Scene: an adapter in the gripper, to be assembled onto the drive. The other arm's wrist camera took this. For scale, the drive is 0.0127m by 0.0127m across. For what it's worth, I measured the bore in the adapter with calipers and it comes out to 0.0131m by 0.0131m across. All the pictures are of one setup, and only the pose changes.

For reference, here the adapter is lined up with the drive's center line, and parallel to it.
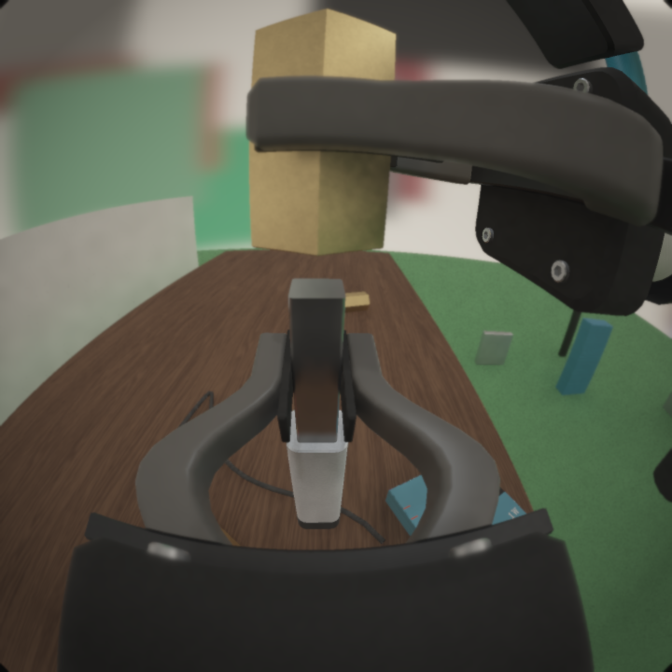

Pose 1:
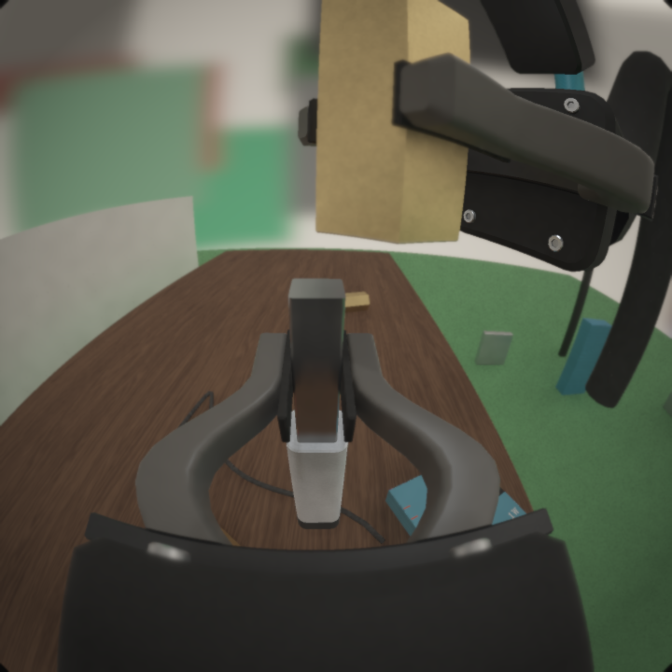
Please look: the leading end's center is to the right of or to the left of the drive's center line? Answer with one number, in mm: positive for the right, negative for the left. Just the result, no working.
13.8
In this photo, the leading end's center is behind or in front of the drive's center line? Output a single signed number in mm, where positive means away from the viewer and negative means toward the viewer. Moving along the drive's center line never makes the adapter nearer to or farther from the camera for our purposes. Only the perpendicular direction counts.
-4.6
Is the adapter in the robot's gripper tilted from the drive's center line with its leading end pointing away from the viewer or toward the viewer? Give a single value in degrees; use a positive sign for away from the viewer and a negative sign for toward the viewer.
-0.1
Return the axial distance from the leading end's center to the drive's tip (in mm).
15.6 mm

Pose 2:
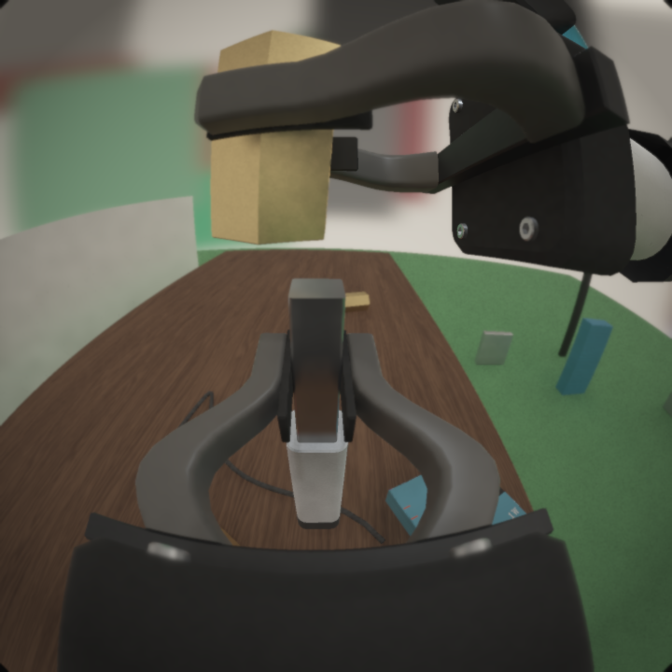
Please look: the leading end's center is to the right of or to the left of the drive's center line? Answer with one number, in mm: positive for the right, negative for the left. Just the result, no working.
-10.7
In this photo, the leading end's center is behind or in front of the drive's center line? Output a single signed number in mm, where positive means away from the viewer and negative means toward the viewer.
9.4
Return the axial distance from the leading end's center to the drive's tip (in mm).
11.8 mm

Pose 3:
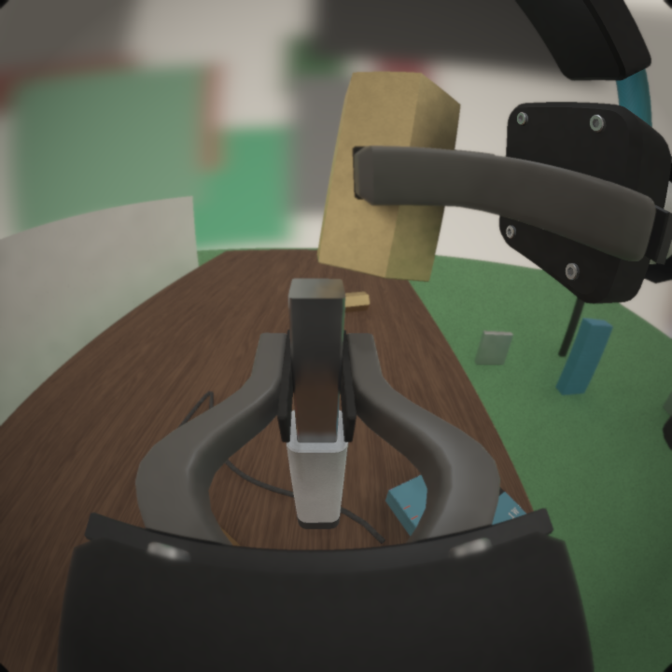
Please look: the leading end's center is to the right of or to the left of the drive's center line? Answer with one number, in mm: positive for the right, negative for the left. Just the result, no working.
12.5
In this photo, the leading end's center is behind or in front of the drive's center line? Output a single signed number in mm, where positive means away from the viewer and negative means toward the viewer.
6.3
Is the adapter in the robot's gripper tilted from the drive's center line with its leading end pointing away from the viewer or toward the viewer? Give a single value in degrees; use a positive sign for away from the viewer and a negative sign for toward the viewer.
-9.2
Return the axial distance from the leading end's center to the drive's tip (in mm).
3.8 mm
